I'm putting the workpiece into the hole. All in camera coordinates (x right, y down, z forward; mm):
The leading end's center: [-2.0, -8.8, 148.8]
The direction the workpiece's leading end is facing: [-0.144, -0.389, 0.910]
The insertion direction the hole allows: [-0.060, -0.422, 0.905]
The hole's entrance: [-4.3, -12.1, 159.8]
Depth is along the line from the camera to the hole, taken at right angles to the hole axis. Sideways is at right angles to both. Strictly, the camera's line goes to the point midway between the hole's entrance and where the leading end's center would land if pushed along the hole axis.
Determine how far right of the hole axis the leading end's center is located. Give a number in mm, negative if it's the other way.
1.8
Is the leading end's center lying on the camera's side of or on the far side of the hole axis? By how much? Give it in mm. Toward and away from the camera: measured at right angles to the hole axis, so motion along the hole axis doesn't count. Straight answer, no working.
camera's side, 1.4 mm
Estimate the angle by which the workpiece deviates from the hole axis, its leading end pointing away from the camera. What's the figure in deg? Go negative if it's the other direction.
1
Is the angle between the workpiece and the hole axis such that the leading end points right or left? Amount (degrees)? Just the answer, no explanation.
left, 5°
